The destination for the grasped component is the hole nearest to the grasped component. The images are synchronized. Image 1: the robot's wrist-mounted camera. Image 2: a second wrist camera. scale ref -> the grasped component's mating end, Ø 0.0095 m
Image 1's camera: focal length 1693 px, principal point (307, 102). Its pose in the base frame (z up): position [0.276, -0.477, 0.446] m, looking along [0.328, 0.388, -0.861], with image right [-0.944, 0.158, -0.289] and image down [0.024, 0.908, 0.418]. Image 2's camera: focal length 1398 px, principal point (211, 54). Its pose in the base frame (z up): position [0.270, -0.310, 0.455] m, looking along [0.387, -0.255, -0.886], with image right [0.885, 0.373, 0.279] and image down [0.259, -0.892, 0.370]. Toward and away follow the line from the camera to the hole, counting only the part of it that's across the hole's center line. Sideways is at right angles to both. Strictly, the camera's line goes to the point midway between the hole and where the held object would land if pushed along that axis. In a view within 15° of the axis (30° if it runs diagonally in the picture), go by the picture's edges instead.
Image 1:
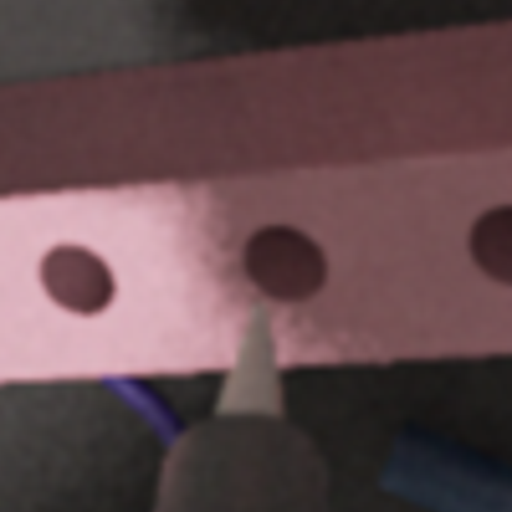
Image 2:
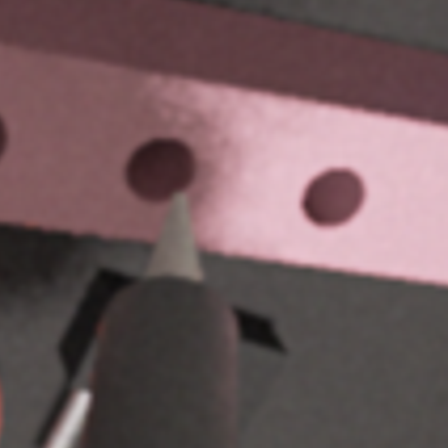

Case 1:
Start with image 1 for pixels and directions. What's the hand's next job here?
Tilt the grasped component's rear end 11° to the left and 13° away from the viewer, pivoting on its tip. Then guide it straight in.
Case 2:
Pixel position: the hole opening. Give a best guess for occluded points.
(284, 264)
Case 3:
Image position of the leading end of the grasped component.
(260, 309)
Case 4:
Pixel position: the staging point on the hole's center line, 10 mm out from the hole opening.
(258, 307)
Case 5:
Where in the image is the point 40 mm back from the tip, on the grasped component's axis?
(243, 501)
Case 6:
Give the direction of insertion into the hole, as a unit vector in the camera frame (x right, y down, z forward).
[0.29, -0.42, 0.86]
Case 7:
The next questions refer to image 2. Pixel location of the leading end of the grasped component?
(179, 197)
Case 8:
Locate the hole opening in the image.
(160, 170)
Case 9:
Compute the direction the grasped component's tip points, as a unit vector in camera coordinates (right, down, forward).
[0.01, -0.33, 0.94]
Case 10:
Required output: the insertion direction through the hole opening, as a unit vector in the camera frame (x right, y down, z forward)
[-0.28, -0.37, 0.89]
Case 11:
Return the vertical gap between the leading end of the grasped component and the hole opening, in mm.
9.6 mm
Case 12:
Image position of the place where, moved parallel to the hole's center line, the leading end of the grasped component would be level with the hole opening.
(162, 167)
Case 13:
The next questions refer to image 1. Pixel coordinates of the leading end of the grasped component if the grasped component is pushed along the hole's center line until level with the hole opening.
(284, 268)
